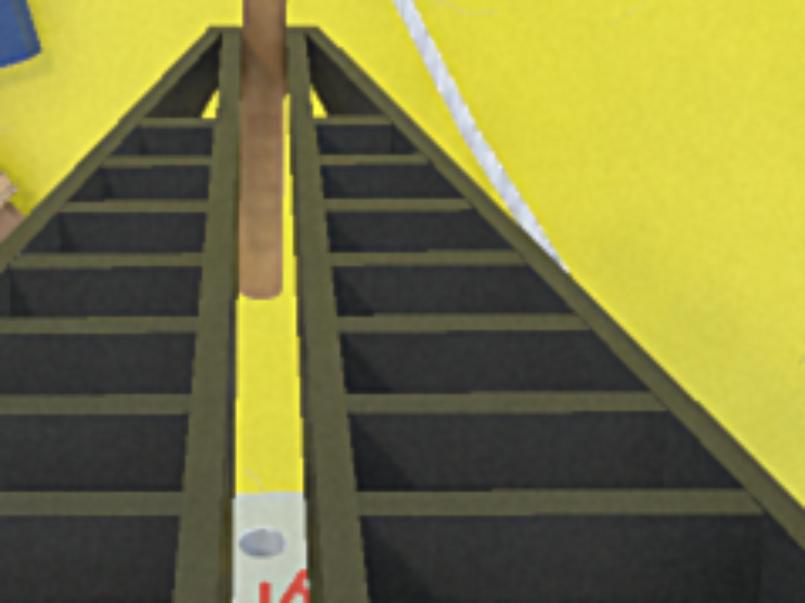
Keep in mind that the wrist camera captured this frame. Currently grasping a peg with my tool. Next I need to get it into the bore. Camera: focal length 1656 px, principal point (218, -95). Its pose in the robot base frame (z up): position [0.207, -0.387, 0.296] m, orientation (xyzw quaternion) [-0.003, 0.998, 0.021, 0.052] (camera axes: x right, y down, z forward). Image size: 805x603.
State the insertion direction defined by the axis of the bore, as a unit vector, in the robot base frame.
[0.00, 0.98, -0.21]
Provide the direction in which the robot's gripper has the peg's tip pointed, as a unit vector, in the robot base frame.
[0.02, 0.99, -0.16]
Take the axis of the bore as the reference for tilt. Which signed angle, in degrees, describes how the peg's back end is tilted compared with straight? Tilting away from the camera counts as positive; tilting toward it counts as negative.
+3°
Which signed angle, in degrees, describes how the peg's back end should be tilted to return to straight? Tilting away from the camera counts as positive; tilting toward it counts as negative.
-3°
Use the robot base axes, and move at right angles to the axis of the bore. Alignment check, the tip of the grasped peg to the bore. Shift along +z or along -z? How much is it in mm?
0 mm
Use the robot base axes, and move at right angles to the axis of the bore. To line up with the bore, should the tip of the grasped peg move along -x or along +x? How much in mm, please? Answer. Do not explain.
0 mm
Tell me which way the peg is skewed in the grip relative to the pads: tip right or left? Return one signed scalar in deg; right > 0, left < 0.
-1
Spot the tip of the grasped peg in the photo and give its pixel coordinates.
(260, 290)
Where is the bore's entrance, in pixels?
(262, 542)
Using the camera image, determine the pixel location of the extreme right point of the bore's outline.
(285, 541)
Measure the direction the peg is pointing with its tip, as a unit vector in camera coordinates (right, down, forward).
[-0.01, 0.98, 0.21]
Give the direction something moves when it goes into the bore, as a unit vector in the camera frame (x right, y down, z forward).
[0.02, 0.97, 0.25]
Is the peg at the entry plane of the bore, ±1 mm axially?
no
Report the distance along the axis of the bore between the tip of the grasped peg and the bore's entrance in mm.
28 mm
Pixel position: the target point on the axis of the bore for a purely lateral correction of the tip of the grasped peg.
(259, 288)
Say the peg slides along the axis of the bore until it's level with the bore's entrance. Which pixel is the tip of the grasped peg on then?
(263, 543)
